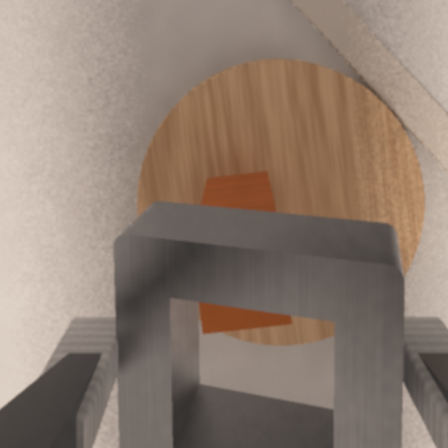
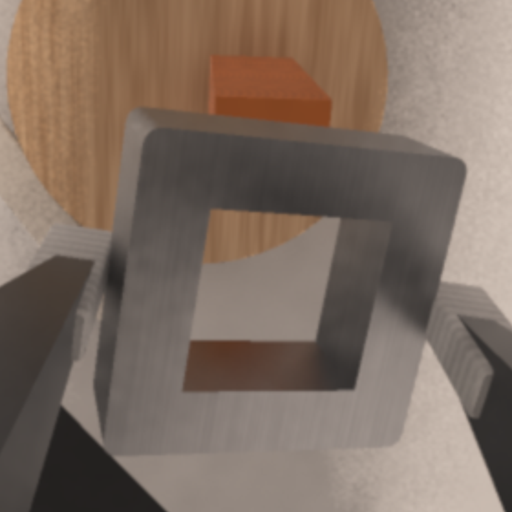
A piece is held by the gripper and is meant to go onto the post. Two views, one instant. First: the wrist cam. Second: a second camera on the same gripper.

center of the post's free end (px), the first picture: [241, 284]
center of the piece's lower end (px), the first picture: [266, 330]
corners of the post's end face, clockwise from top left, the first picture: [191, 245], [281, 235], [292, 324], [202, 334]
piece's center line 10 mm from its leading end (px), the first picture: [255, 367]
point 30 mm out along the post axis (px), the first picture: [242, 360]
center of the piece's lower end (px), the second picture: [254, 264]
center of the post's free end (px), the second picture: [270, 154]
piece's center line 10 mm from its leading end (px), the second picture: [276, 291]
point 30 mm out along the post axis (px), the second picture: [288, 205]
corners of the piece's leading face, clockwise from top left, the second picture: [127, 104], [414, 136], [356, 393], [91, 395]
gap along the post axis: 34.8 mm
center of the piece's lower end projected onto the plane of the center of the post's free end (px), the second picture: [241, 192]
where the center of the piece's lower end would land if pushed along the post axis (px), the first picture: [258, 250]
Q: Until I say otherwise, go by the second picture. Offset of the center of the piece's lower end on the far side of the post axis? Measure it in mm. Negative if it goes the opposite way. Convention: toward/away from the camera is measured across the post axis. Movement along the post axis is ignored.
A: 6.4
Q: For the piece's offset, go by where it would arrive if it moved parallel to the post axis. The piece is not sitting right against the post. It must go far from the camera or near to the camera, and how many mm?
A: Near to the camera, by 6.4 mm.
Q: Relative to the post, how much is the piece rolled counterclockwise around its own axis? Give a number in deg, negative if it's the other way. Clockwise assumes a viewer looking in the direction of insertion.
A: -7
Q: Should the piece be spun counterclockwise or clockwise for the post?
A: Counterclockwise
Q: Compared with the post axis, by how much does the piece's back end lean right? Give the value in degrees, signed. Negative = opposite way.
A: 14
